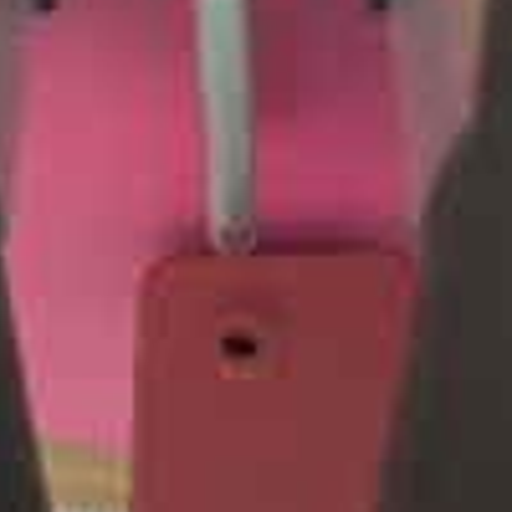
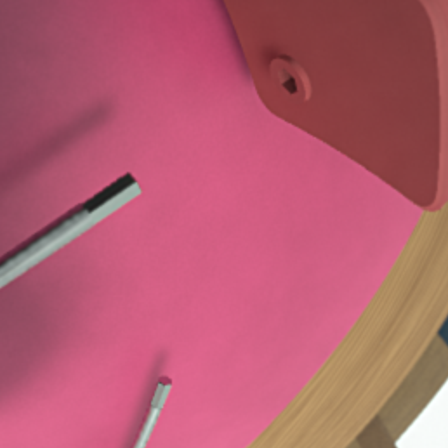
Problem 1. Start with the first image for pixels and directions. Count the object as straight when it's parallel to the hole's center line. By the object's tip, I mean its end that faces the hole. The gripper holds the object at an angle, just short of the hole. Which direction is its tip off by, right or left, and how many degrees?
Right, 2 degrees
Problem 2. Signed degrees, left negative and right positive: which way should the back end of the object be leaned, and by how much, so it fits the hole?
+2°
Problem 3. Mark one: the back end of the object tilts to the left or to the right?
left
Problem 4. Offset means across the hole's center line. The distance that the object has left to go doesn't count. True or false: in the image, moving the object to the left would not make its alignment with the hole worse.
False
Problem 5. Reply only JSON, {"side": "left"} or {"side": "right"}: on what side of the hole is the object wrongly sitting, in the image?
{"side": "left"}
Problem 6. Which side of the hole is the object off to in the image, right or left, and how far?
Left, 1 mm
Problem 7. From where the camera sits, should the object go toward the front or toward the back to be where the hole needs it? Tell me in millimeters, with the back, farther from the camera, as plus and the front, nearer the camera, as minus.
-2 mm
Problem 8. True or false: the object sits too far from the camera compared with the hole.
True
